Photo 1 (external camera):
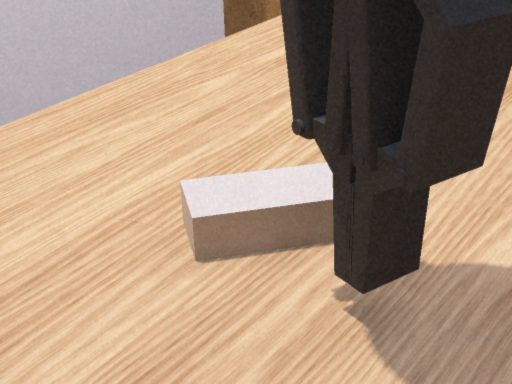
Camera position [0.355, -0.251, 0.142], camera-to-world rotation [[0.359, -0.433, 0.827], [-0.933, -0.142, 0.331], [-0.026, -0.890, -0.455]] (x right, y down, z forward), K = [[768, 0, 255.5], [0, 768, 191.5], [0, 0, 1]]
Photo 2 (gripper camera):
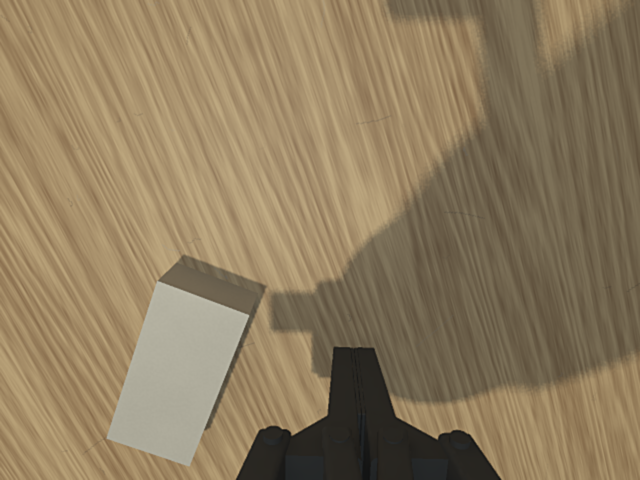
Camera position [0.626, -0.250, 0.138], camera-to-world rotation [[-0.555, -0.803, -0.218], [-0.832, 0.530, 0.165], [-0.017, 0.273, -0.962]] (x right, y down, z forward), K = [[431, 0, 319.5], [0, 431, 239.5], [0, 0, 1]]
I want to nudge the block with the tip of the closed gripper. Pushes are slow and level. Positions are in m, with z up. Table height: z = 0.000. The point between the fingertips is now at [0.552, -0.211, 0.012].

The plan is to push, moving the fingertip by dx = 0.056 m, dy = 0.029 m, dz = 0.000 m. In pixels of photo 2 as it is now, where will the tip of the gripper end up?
[180, 292]

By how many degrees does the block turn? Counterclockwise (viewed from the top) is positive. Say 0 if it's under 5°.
43
